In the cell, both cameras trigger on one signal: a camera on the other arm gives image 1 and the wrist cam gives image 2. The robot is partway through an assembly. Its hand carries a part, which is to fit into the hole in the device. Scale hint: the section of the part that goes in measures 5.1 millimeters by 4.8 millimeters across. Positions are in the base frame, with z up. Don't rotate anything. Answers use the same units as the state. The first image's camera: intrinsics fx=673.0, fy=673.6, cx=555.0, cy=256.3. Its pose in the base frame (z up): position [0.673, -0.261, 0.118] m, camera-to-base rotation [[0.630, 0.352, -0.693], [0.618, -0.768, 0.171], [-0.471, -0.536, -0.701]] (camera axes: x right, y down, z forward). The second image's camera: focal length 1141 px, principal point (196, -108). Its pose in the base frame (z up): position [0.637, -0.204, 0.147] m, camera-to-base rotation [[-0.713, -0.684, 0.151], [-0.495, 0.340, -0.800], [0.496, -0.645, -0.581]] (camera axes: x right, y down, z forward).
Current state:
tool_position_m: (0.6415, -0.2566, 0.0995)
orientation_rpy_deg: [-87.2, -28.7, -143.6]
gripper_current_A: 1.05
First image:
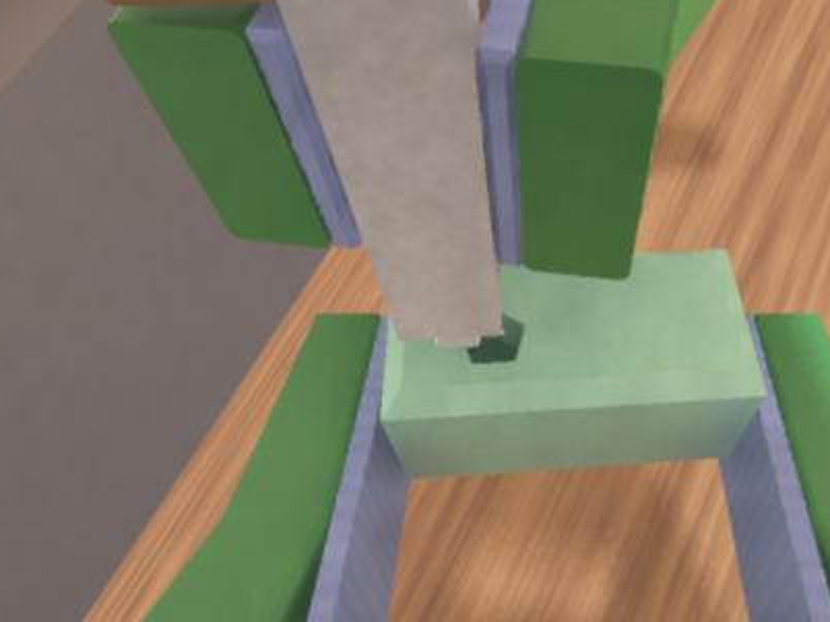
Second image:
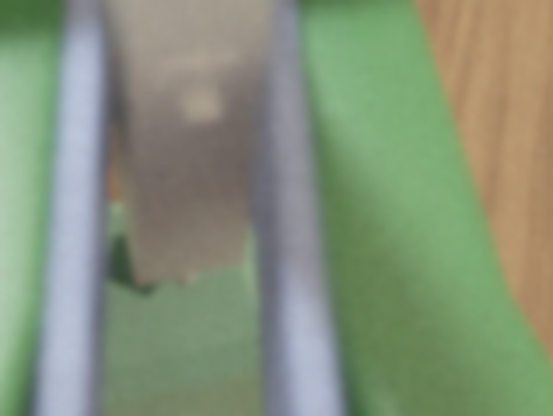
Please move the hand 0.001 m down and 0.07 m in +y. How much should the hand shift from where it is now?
(0.0000, 0.0700, -0.0010)

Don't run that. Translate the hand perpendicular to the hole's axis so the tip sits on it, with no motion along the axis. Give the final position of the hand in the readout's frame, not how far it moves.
(0.6436, -0.2553, 0.0982)

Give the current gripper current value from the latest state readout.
1.05 A
